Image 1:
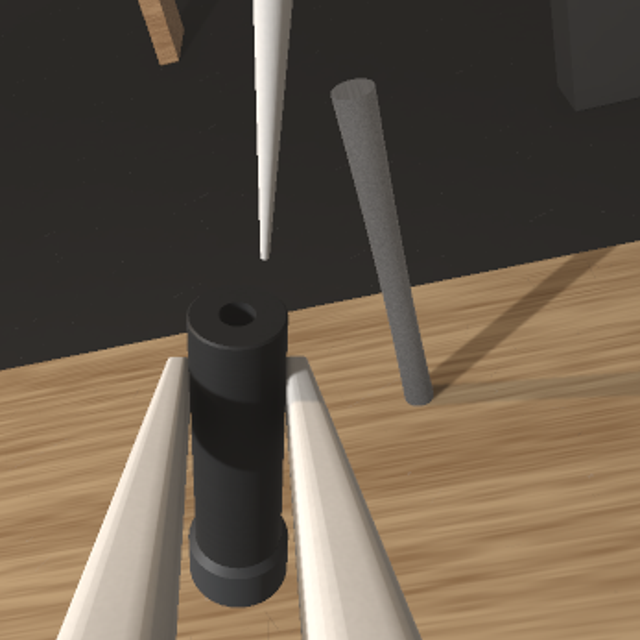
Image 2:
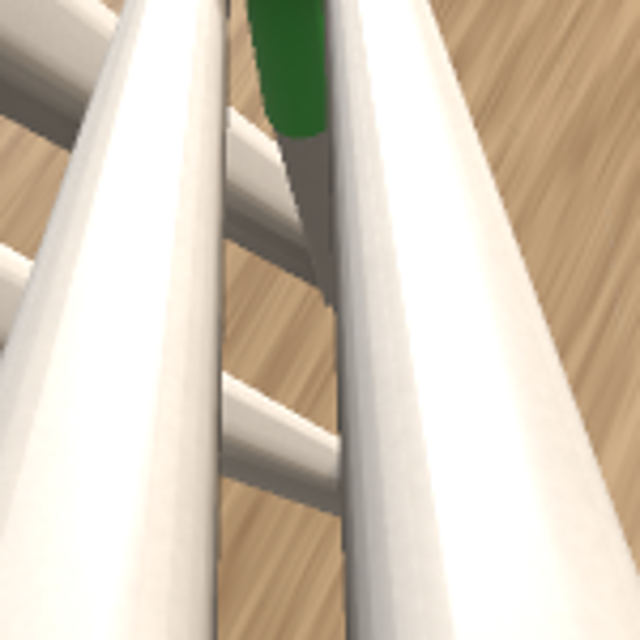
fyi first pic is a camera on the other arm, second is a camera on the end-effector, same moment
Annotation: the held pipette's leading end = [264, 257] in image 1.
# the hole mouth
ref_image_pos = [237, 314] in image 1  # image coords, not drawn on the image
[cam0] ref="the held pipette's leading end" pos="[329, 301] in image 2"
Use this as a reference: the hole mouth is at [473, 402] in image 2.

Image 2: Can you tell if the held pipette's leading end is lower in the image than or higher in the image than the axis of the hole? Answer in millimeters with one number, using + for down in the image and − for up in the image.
-4.6
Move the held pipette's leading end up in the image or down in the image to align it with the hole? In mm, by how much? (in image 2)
down, 4.6 mm
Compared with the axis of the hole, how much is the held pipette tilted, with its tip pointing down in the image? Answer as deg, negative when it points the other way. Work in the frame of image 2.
+1
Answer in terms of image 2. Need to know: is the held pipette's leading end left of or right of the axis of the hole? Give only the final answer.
left
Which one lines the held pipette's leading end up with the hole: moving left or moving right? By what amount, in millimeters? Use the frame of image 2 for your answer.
right, 17.2 mm
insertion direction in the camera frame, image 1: [0.00, 0.84, 0.54]
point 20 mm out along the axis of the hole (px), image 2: [486, 355]
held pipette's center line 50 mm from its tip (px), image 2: [304, 127]
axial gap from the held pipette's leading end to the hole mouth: 24.2 mm
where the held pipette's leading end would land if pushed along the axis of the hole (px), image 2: [325, 361]
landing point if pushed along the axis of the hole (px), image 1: [262, 386]
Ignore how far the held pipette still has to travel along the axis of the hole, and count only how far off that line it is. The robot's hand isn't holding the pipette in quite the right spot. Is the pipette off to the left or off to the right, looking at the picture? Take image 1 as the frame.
It's off to the right.
